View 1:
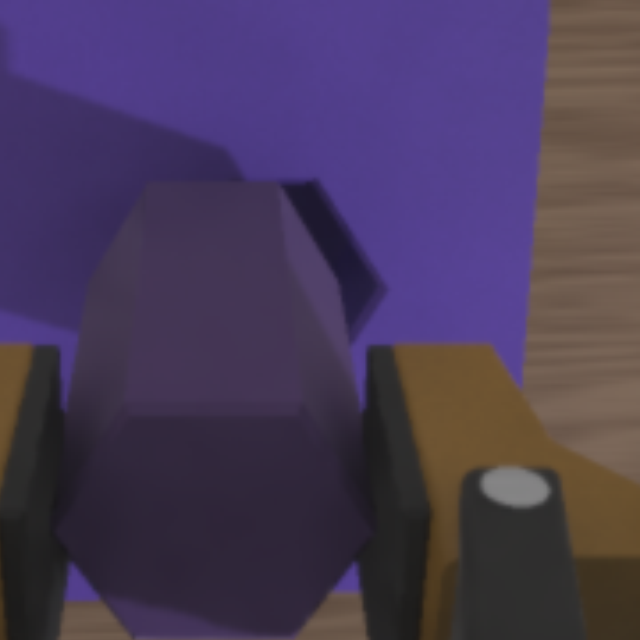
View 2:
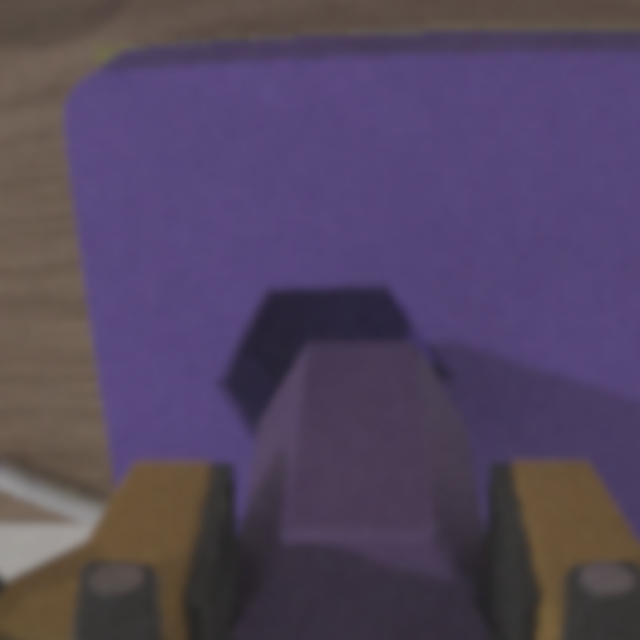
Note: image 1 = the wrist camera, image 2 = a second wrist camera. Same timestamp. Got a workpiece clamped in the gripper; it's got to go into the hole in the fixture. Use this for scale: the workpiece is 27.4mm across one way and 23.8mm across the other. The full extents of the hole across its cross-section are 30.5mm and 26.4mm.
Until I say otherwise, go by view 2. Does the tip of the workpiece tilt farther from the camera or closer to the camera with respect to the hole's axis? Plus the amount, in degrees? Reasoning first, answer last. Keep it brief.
If it were straight, the workpiece would be seen about 27° from end-on
It's seen about 27° from end-on
Its back end leans 27 - 27 = 0°
Answer: 0°

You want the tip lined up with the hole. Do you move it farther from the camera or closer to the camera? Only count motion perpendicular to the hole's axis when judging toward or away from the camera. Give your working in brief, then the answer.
View 2: tip at [361, 421], hole at [334, 383]
View 1: tip at [213, 278], hole at [246, 294]
Let g be the gap along the axis, d the offset away from view 2's camera, and s the offset to the right in view 2
s ≈ 3.8 mm
In view 2 it looks 4.9 mm out along the axis: 0.43 g + 0.9 d - 0.03 s = 4.9
In view 1 it looks -1.9 mm out along the axis: 0.46 g - 0.88 d - 0.07 s = -1.9
Solving: g = 3.7 mm, d = 3.8 mm
Answer: Closer

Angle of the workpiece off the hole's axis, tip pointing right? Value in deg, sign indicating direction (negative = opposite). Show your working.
Tip at [361, 421]
30 mm back along its center line: [361, 547]
If it were straight, that would be at [361, 547]
The difference has a component of 0.0 px right
At about 9.09 px/mm, that's 0.0 / 9.09 = 0.0 mm
Its back end leans asin(0.0 / 30) = 0° that way
Answer: 0
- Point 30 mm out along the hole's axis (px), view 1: [252, 441]
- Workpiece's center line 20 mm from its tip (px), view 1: [213, 371]
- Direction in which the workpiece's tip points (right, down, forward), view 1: [0.00, -0.45, 0.89]
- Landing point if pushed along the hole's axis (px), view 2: [361, 409]
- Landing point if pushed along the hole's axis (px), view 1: [213, 263]

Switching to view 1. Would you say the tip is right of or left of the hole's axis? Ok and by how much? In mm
3.6 mm left

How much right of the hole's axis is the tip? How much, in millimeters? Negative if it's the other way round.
-3.6
